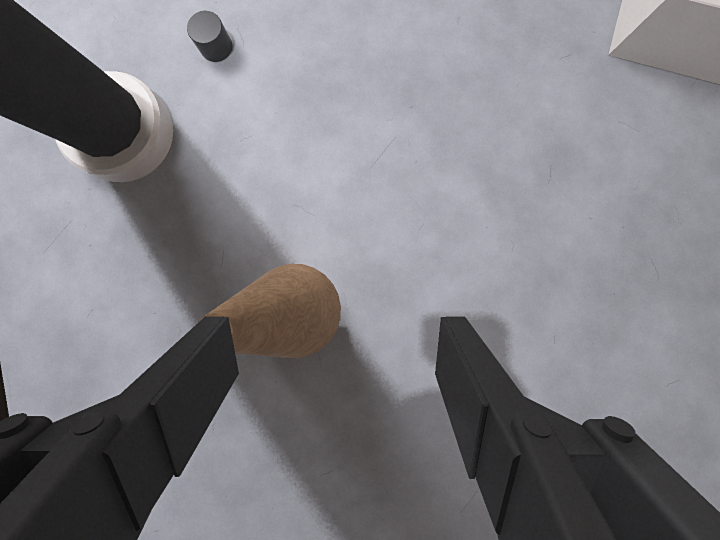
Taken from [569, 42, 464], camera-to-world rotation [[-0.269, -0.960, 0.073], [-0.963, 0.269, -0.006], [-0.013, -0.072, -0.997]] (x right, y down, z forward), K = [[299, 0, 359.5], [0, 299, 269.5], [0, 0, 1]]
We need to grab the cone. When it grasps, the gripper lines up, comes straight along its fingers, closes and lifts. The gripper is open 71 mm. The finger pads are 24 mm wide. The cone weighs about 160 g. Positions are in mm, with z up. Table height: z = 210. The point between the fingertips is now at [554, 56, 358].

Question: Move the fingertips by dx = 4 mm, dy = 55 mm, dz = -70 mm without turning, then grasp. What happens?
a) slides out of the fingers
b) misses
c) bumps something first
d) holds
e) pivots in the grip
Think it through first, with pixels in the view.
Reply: Open fingertips: [194, 342] and [315, 342]
Their height above the table: 78 mm
Way in: clear.
The fingers overlap it by 27 mm from their tips.
Width at the pads: 39 mm
Once gripped, the pads press on it about 15° from head-on.
Weight: about 160 g
Center of mass: [280, 314]
The pads can hold that.
Answer: d
